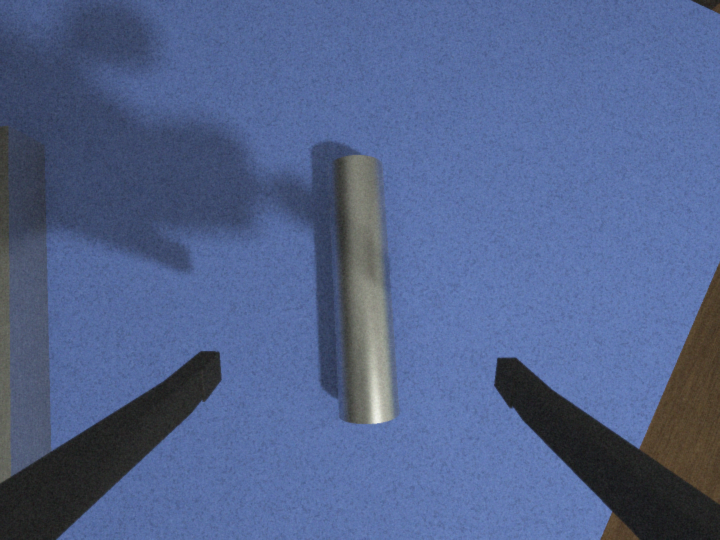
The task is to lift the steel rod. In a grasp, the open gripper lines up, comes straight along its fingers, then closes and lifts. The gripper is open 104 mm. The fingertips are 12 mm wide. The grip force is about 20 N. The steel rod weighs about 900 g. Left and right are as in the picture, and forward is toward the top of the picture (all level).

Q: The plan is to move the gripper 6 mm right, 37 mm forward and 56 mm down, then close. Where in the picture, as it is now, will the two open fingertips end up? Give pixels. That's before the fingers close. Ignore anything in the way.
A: (275, 281) and (462, 285)

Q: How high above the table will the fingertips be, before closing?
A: 19 mm

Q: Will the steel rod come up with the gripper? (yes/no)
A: yes
